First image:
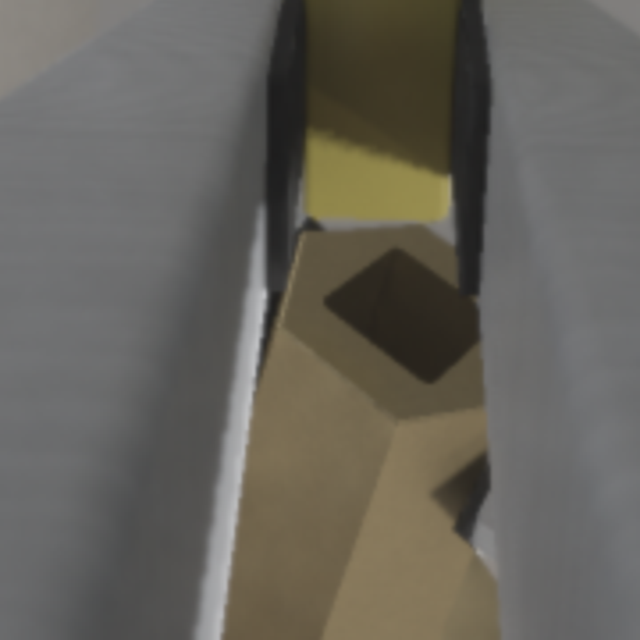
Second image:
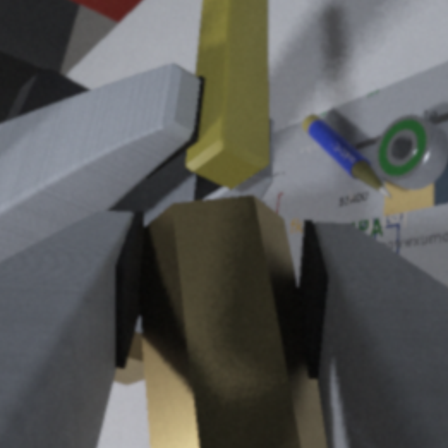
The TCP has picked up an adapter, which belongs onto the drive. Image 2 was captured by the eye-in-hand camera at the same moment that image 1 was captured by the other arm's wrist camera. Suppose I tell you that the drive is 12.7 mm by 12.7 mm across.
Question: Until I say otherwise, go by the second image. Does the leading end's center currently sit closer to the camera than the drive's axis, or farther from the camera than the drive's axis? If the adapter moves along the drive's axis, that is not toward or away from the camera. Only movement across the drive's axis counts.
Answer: Closer
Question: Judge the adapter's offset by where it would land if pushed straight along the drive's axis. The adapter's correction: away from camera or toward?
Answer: Away from the camera.
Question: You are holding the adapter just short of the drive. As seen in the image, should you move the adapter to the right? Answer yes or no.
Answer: Yes
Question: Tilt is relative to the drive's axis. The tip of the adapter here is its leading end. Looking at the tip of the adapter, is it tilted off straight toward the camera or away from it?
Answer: Toward
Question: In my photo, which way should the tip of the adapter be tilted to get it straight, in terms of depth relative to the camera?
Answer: Away from the camera
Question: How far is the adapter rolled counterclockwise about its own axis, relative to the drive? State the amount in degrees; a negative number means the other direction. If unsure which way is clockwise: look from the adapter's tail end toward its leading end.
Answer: +35
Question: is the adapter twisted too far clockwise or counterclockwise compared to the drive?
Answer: counterclockwise
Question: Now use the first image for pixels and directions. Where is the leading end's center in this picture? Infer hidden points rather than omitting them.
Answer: (411, 311)
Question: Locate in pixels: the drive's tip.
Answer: (376, 185)
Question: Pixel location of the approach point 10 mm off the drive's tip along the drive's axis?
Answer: (373, 275)
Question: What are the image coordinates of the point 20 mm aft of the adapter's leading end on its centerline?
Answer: (357, 468)
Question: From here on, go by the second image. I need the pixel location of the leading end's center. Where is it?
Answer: (210, 225)
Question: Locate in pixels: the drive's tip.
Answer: (227, 170)
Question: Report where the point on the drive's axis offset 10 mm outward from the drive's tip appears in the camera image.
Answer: (225, 212)
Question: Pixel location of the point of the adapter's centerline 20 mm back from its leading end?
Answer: (225, 337)
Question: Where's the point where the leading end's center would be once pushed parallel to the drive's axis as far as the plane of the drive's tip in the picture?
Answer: (214, 161)
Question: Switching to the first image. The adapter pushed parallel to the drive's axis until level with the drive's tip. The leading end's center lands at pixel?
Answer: (417, 182)
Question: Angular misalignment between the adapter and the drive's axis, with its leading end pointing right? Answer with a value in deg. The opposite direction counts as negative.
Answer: +14
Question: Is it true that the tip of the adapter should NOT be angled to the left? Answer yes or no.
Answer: no
